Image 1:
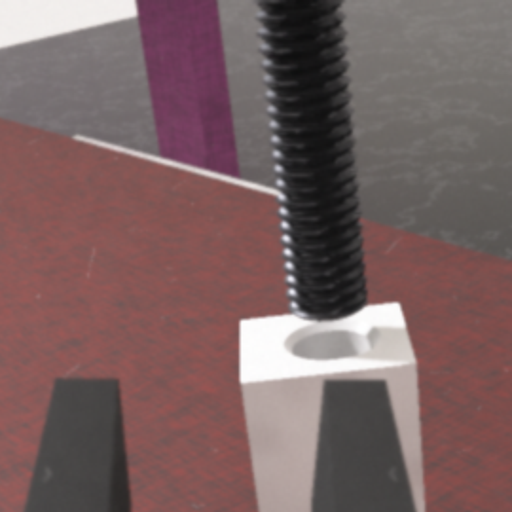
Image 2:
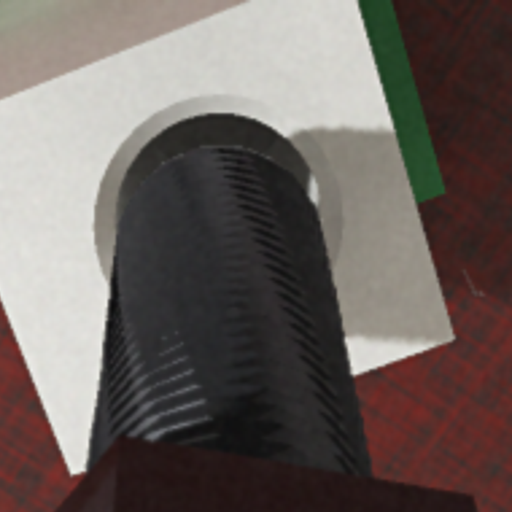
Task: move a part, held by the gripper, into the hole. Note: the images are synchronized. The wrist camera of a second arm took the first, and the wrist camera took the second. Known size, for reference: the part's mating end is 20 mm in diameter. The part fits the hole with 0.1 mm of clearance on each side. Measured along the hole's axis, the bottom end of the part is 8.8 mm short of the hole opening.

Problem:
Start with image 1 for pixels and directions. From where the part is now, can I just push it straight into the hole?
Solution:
Yes. It's lined up and straight, so slide it straight in.
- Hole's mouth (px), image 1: [331, 339]
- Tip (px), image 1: [328, 306]
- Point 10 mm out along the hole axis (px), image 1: [327, 301]
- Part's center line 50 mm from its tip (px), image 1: [308, 97]
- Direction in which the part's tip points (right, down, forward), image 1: [0.11, 0.86, 0.50]
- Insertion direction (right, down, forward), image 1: [0.11, 0.86, 0.50]
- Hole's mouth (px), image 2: [217, 227]
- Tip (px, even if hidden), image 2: [218, 251]
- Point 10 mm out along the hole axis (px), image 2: [218, 253]
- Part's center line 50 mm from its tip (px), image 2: [225, 428]
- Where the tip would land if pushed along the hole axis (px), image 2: [218, 228]
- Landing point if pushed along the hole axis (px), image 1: [331, 339]
